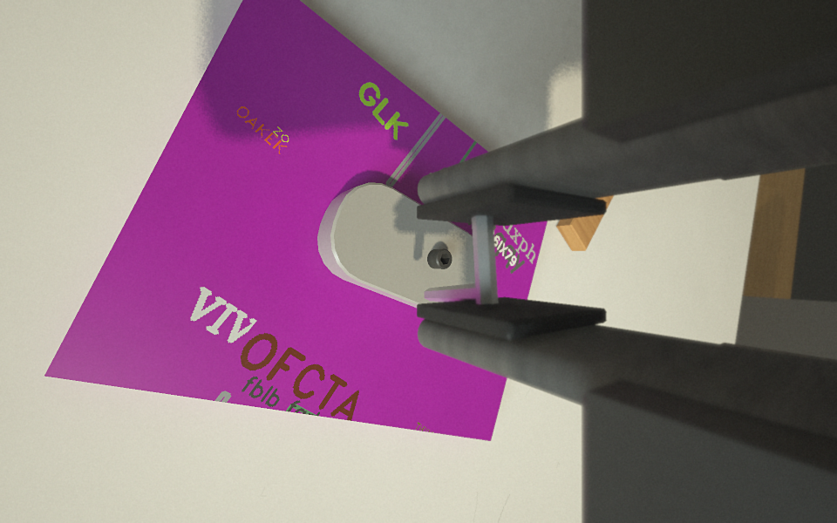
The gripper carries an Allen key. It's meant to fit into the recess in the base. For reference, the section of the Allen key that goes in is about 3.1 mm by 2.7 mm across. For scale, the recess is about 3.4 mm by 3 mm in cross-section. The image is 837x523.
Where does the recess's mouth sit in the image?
(445, 259)
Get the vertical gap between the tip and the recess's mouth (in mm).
11.6 mm
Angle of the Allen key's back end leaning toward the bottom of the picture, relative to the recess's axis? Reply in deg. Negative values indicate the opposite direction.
-5
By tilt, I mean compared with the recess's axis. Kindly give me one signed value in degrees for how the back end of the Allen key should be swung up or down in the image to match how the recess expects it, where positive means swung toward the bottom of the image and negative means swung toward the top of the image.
+5°
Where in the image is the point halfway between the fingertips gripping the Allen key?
(463, 261)
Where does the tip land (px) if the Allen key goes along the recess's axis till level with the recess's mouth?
(403, 290)
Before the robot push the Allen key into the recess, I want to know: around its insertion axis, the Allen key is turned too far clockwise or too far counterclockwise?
Too far counterclockwise
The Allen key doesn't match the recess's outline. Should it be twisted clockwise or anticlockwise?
clockwise
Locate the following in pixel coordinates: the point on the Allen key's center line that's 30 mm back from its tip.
(480, 293)
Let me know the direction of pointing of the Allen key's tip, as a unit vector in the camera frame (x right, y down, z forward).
[-0.23, 0.10, 0.97]
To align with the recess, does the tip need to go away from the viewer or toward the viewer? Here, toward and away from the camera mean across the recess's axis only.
Away
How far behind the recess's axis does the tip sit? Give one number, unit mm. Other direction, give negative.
-13.1
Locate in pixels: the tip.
(429, 294)
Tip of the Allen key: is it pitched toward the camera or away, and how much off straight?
Away, 21°
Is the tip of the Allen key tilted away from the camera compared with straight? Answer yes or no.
yes
